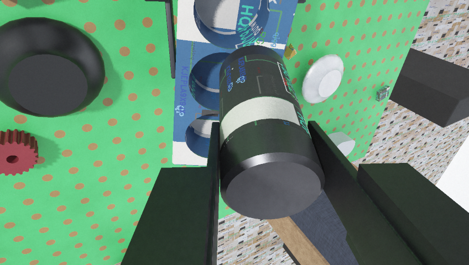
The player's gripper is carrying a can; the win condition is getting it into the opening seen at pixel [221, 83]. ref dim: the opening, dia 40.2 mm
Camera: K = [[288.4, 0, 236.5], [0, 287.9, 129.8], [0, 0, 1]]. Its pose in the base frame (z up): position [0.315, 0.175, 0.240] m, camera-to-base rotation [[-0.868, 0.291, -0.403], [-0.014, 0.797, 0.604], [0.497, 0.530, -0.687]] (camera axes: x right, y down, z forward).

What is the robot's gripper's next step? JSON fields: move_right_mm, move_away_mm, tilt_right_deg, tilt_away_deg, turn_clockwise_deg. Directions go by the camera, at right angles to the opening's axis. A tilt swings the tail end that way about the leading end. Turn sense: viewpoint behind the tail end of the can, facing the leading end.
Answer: {"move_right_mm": -18.6, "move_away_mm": 8.3, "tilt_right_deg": 4, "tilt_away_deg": -3, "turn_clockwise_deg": 0}
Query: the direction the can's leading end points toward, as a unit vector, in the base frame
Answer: [-0.45, -0.07, -0.89]
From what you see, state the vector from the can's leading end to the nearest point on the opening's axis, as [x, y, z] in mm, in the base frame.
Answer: [15.1, 11.9, -6.7]
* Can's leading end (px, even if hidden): (252, 74)
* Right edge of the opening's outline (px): (253, 76)
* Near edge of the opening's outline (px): (214, 53)
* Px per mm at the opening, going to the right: 1.6
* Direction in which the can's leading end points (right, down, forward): [-0.05, -0.66, 0.75]
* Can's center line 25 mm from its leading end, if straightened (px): (259, 97)
